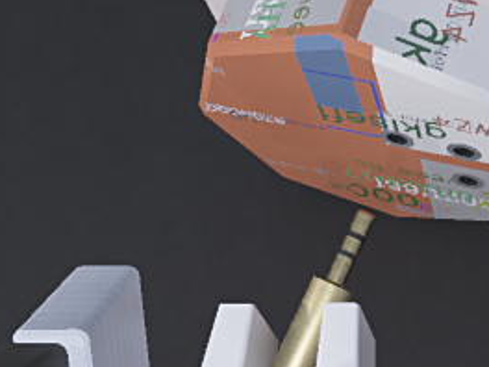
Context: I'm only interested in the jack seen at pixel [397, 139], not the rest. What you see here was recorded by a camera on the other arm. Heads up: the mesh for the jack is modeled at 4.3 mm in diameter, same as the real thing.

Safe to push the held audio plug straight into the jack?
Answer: No. Tilt the held audio plug's rear end 8° right and 15° closer to the camera, pivoting on its leading end. Shift the held audio plug 1.1 mm right and 5.0 mm farther from the camera. Then push it straight in.
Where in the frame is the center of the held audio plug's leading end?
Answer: (367, 212)
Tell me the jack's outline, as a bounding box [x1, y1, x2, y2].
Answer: [386, 133, 407, 144]
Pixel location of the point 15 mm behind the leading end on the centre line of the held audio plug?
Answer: (331, 290)
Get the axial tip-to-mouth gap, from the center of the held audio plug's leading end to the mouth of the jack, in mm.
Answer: 17.7
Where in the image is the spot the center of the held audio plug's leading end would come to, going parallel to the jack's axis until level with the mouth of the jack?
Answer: (394, 126)
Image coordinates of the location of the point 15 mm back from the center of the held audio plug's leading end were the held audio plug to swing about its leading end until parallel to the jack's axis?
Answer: (342, 291)
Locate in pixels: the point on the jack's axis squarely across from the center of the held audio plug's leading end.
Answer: (370, 222)
